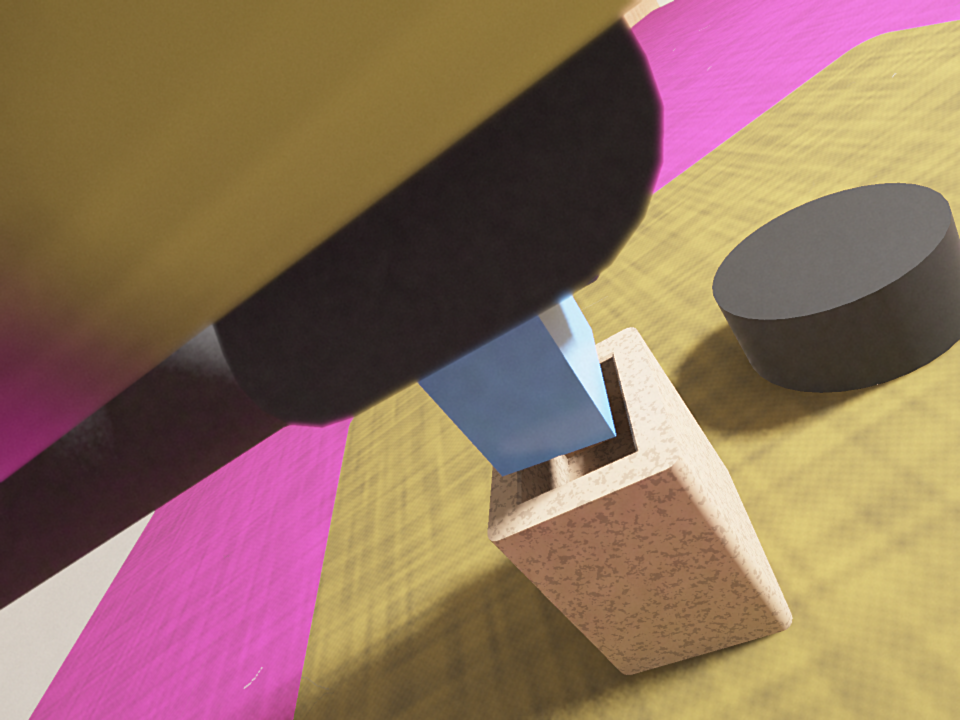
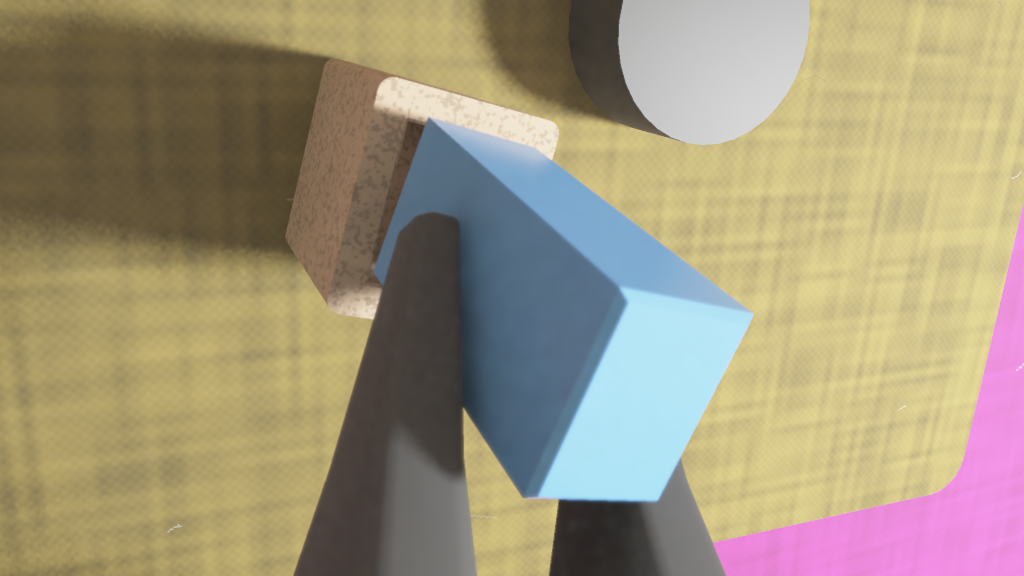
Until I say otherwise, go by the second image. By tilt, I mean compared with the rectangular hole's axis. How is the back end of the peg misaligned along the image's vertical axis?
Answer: Tilted down
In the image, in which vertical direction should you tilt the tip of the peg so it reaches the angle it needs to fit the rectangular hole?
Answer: Down
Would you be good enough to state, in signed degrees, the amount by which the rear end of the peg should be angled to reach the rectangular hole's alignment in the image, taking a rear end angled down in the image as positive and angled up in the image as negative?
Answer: -10°
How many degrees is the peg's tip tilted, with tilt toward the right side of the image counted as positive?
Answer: -2°
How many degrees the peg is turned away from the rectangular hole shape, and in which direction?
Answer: 2° clockwise
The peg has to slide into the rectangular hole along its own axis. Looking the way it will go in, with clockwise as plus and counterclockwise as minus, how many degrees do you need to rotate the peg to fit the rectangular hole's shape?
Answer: -2°
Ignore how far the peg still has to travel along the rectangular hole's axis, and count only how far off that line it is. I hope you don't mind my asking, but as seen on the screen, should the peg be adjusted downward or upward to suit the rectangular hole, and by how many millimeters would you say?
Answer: Downward, 2.4 mm
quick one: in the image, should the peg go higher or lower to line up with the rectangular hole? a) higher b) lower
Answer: b
